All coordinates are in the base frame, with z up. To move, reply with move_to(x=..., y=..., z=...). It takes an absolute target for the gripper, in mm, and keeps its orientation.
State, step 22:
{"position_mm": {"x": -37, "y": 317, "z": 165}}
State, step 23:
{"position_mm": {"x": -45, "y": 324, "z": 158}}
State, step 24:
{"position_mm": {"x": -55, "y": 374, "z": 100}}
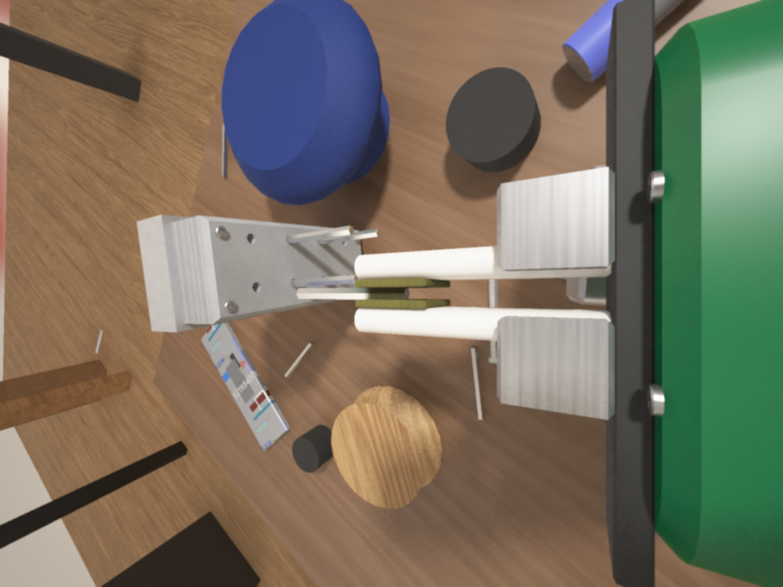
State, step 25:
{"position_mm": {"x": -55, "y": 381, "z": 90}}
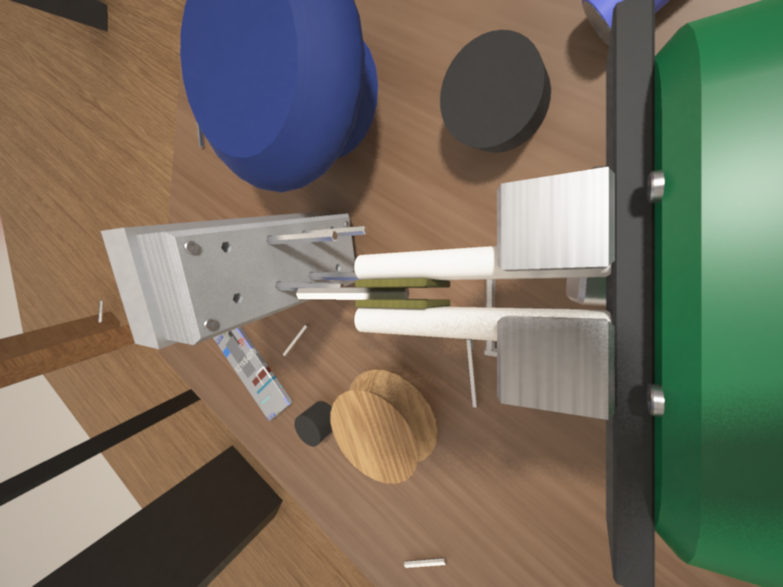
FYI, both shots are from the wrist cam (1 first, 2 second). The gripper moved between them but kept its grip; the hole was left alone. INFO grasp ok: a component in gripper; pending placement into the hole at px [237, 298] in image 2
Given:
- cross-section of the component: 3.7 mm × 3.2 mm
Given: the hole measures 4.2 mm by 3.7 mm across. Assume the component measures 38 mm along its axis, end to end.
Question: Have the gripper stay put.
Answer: move_to(x=-55, y=381, z=90)
